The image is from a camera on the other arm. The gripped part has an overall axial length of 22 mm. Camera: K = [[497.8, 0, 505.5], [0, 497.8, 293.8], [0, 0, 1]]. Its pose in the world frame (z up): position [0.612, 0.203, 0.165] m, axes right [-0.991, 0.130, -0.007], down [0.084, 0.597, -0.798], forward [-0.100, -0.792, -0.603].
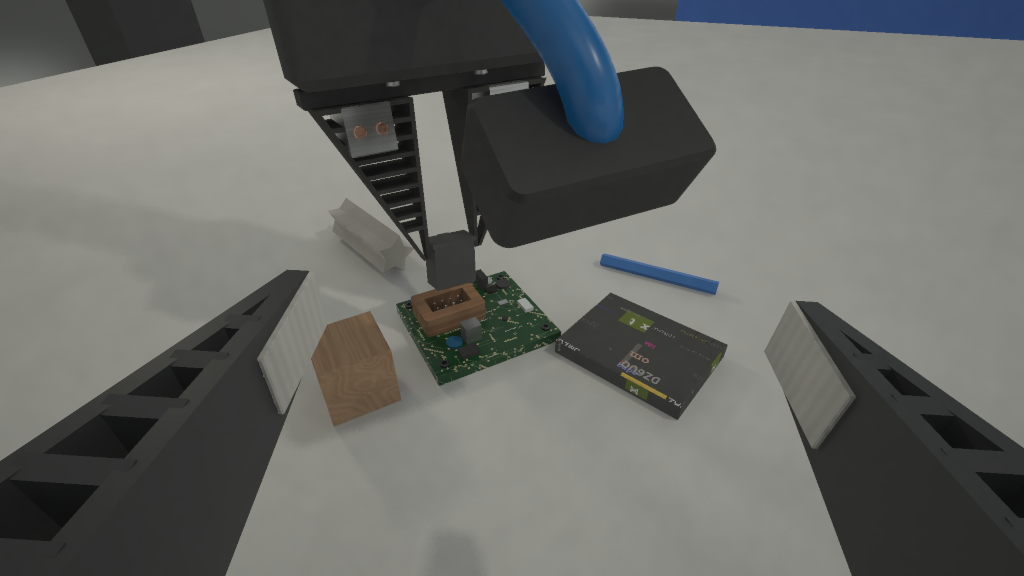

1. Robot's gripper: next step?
Swing the gripped part's top 11.4° towards the camera, pivoting on its bottom. Roll it 5.3° clockwise, as seen from its top. Move the gripped part 2.7 mm left and 4.1 mm away from the camera. Then slide it straight in.
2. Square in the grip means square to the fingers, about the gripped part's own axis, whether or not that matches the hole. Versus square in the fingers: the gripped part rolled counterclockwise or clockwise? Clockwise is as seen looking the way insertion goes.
counterclockwise
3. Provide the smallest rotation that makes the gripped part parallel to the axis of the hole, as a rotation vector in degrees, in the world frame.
[-11, 1, 0]
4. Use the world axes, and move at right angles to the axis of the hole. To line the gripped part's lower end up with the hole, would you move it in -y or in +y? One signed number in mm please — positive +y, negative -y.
-4.1
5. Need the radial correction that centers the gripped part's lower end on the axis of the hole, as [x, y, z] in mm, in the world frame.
[2.8, -4.1, 0.0]
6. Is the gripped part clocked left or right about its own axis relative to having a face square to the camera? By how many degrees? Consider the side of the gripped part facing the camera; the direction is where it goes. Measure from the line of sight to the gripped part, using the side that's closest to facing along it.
right, 25.9°
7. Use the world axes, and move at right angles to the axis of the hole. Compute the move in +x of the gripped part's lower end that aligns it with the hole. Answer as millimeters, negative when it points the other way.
2.8
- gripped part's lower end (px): (451, 282)
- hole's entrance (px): (447, 299)
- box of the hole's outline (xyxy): [424, 287, 471, 312]
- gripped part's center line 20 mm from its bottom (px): (449, 241)
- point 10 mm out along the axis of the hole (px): (446, 282)
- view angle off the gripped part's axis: 66.0°
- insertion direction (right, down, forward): [0.01, 0.80, 0.60]
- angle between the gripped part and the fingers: 5.2°
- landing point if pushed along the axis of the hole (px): (453, 304)
